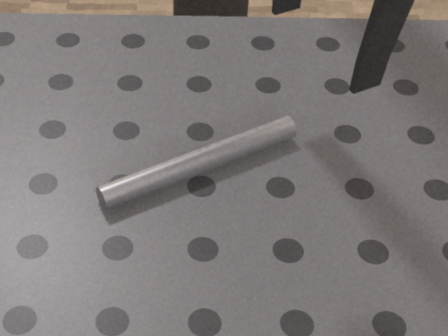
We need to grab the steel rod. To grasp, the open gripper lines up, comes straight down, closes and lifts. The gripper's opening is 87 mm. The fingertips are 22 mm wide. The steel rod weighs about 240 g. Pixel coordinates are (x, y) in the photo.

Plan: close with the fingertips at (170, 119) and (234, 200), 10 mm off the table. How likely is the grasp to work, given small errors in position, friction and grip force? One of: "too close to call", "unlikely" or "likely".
too close to call
